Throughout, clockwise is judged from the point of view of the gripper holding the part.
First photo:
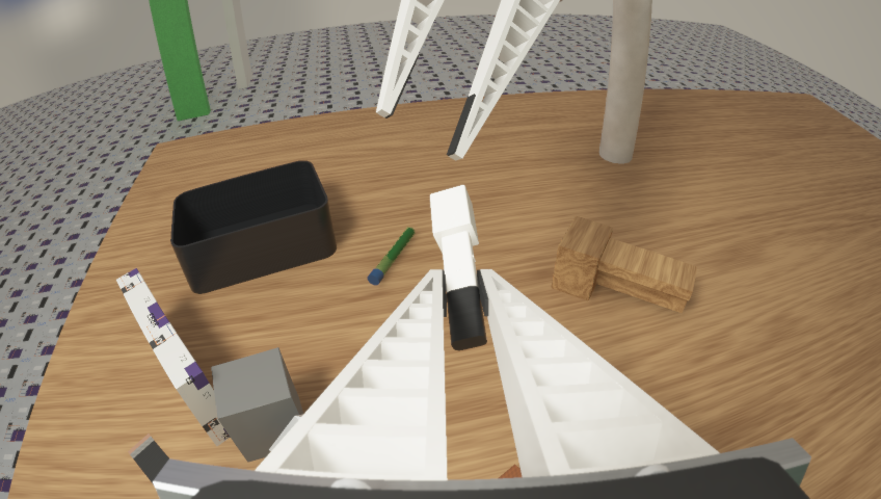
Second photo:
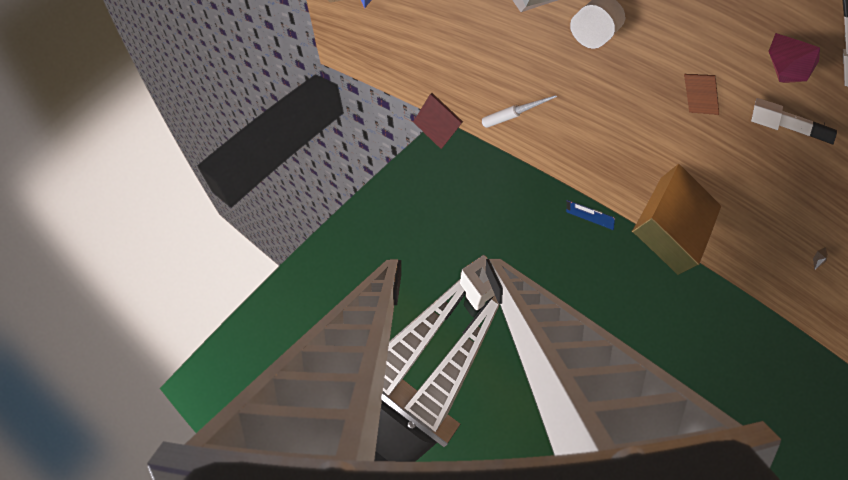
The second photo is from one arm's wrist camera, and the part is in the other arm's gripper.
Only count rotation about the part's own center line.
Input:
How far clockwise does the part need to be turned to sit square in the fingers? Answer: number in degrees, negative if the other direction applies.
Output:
18
